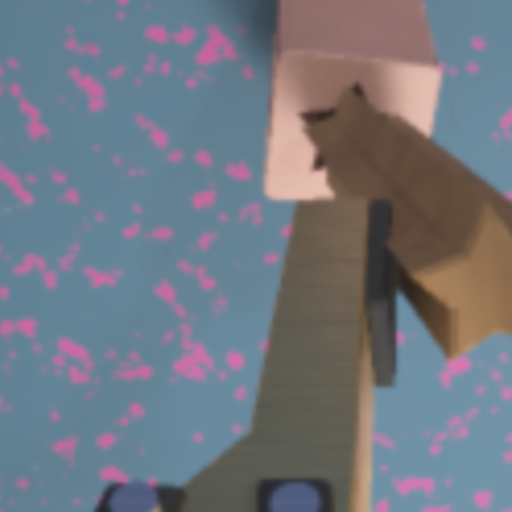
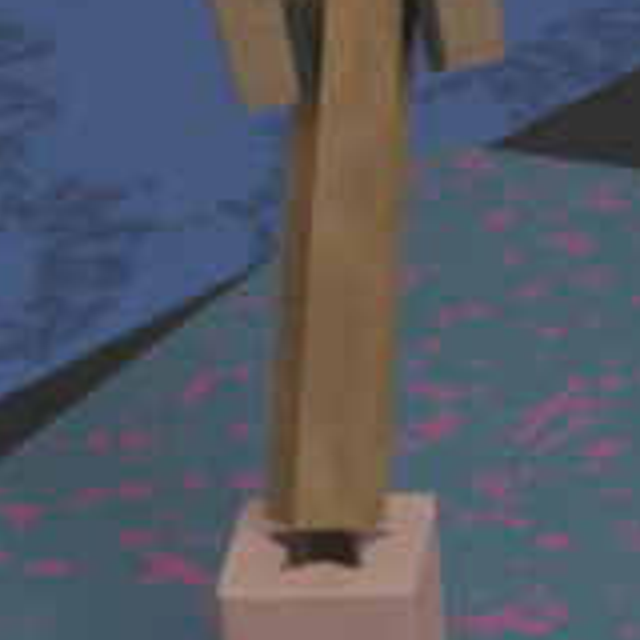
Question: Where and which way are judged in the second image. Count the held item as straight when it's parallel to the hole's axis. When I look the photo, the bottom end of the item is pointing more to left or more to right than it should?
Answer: left
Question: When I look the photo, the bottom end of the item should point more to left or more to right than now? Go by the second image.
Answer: right
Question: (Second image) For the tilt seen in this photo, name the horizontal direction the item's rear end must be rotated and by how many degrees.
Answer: Left, 8.5°
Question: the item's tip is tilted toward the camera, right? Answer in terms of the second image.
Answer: yes
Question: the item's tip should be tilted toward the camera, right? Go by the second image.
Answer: no
